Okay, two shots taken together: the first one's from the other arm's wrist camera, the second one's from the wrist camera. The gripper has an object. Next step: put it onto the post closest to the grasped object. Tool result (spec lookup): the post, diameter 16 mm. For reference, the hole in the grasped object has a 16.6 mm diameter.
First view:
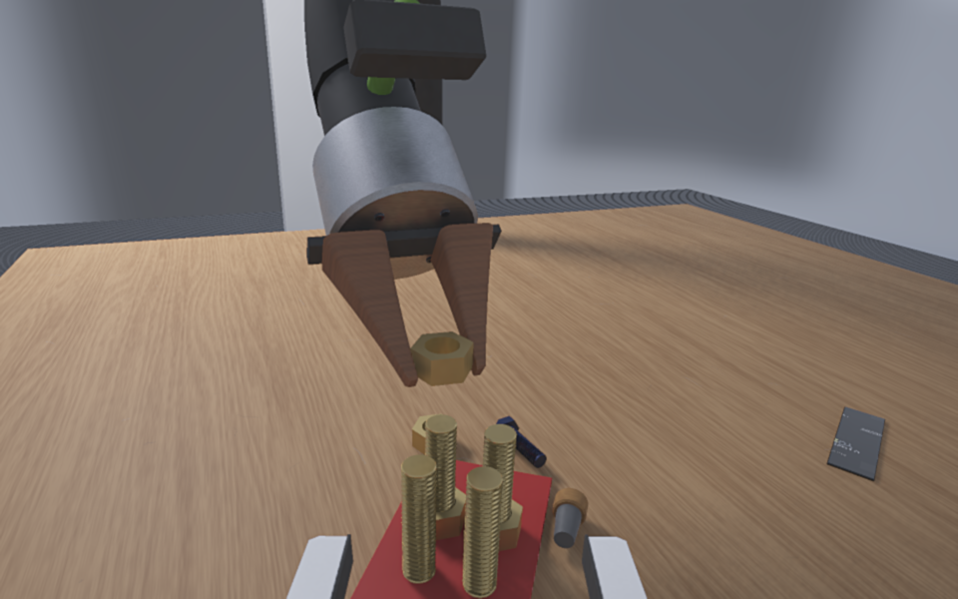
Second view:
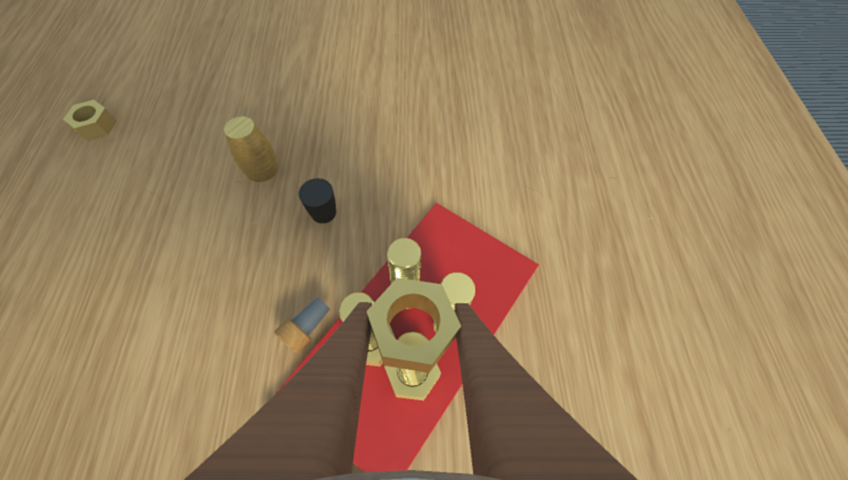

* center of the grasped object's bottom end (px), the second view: [412, 331]
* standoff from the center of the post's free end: 29.2 mm
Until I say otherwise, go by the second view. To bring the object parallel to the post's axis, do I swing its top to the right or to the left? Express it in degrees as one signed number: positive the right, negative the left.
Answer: -1
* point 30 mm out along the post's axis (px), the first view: [442, 368]
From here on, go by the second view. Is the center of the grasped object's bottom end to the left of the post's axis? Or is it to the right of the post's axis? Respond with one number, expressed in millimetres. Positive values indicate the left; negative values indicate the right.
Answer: 0.0
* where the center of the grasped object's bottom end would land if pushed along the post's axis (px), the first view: [441, 423]
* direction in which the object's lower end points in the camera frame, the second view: [-0.02, 0.48, 0.88]
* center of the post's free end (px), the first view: [441, 422]
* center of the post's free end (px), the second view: [412, 350]
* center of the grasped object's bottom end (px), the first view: [442, 370]
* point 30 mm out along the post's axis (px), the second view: [412, 331]
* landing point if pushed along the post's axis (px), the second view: [412, 349]
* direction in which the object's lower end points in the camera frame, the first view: [-0.03, 0.91, 0.40]
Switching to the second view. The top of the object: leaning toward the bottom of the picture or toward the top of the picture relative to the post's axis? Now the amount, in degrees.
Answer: 2 degrees up
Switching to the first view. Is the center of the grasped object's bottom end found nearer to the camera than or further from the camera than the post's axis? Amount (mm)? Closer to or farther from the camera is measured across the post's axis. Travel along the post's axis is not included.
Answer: 0.2 mm nearer
